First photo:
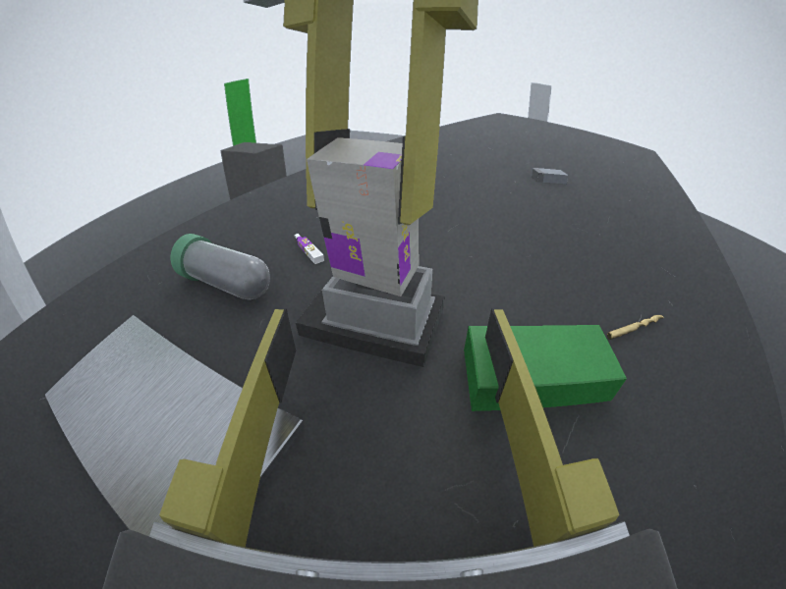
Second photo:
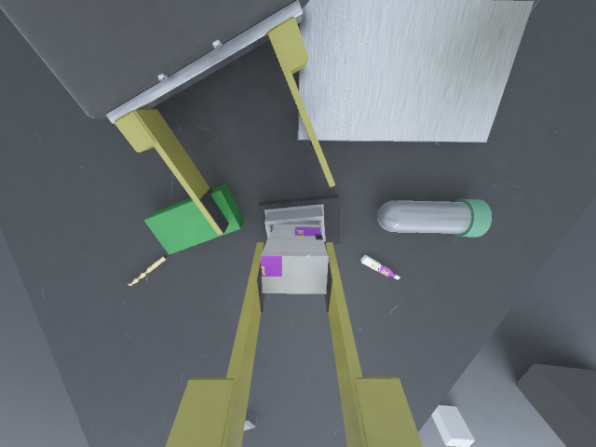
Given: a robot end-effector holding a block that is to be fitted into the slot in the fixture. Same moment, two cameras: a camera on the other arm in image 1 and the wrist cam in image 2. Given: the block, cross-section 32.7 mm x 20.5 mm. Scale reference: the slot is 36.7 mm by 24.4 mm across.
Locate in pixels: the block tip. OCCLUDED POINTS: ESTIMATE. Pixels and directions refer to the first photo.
(376, 271)
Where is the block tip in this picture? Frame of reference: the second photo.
(296, 237)
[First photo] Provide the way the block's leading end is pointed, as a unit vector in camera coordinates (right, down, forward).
[0.06, 0.70, 0.71]
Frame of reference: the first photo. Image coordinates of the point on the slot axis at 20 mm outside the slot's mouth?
(377, 240)
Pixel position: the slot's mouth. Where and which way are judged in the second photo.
(296, 237)
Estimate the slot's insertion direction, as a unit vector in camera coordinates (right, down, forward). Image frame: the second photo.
[-0.01, -0.42, 0.91]
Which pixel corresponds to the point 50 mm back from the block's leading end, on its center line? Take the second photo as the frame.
(294, 269)
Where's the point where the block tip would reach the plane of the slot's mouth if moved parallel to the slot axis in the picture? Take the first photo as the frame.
(376, 281)
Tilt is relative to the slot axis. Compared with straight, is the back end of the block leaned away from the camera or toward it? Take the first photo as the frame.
Toward the camera
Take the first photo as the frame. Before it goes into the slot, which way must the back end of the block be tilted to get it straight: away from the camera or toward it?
The back end must be tilted 9° away from the camera.
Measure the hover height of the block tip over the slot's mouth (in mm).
6 mm
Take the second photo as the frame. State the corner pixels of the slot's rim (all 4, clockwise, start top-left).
(270, 225), (319, 220), (321, 249), (274, 253)
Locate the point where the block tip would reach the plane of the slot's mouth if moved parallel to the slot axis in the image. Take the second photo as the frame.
(296, 234)
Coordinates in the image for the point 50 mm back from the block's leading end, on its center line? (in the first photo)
(363, 168)
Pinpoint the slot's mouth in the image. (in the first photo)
(379, 278)
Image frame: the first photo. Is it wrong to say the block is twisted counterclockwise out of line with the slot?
Yes
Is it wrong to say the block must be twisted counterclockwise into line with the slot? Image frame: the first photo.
No
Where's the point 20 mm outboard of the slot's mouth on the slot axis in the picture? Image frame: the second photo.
(296, 251)
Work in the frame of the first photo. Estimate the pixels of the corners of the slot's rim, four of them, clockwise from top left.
(353, 258), (424, 270), (410, 301), (332, 286)
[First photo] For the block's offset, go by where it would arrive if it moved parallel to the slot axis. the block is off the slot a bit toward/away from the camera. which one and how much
toward, 3 mm
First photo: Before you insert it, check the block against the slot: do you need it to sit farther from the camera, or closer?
Farther
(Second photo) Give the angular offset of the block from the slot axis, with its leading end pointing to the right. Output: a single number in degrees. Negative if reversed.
1
